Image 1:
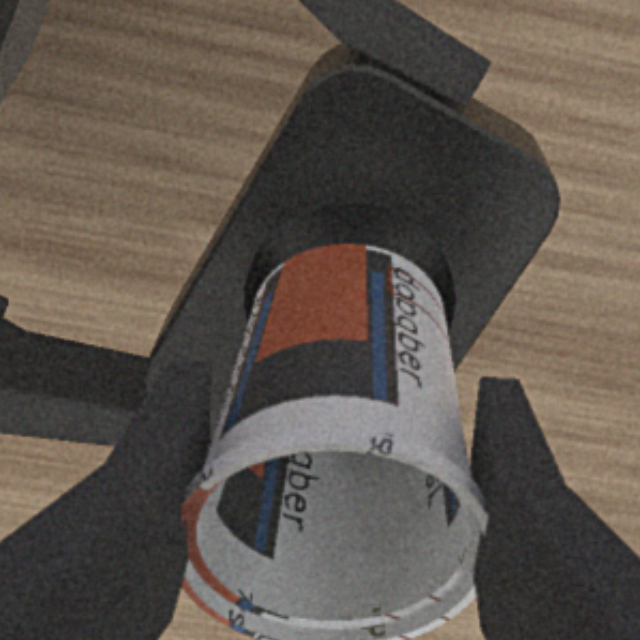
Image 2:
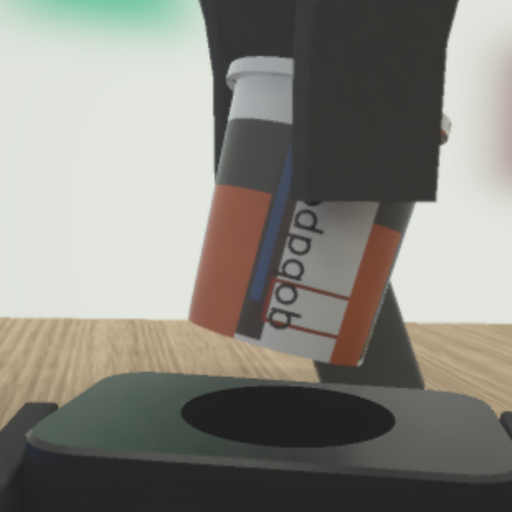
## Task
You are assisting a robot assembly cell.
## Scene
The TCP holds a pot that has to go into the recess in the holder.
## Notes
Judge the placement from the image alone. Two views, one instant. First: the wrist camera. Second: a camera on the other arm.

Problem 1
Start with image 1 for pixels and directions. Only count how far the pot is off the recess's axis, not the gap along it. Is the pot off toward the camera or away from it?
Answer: toward
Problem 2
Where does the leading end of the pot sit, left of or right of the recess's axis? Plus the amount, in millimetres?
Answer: 0.1 mm right
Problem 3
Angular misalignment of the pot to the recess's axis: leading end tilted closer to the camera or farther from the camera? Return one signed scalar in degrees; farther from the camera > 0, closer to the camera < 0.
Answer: -13
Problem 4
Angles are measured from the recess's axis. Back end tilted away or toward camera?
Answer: away
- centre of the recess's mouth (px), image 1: (350, 301)
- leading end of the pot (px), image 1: (349, 320)
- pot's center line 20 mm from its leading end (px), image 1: (341, 434)
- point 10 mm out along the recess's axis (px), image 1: (347, 335)
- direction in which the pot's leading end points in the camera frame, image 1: [-0.04, -0.52, 0.86]
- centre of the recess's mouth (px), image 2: (289, 412)
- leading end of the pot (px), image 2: (275, 340)
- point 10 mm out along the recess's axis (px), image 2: (292, 344)
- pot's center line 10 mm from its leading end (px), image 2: (293, 272)
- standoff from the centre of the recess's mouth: 10.6 mm
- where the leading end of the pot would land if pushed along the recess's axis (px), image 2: (270, 413)
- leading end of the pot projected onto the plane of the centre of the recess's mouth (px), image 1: (352, 284)
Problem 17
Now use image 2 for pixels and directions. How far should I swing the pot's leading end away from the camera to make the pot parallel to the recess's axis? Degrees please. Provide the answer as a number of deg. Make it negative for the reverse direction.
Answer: 5
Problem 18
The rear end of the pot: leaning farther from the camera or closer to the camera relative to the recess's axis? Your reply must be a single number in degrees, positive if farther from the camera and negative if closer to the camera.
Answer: 5
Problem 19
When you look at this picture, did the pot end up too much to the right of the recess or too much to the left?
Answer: left
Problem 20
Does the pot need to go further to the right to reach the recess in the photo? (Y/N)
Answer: Y
